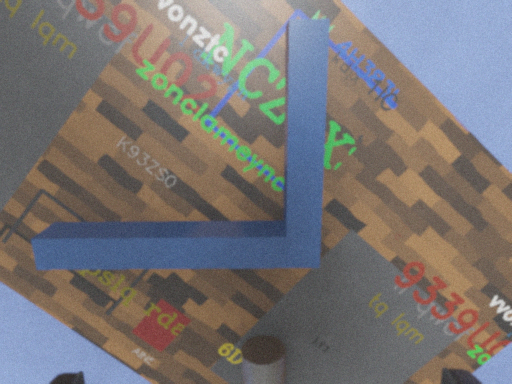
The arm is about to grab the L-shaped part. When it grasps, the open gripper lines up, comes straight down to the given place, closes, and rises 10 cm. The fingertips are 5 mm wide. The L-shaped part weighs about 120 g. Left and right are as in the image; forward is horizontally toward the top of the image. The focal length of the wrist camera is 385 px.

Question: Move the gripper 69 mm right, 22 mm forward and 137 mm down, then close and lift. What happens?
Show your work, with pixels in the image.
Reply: Open fingertips: (313, 159) and (458, 157)
Their height above the table: 15 mm
Way in: a finger hits the L-shaped part at (315, 167).
Answer: A finger hits the L-shaped part on the way in.

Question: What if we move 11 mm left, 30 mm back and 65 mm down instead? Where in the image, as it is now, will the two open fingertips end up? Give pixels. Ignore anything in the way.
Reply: (135, 320) and (330, 317)
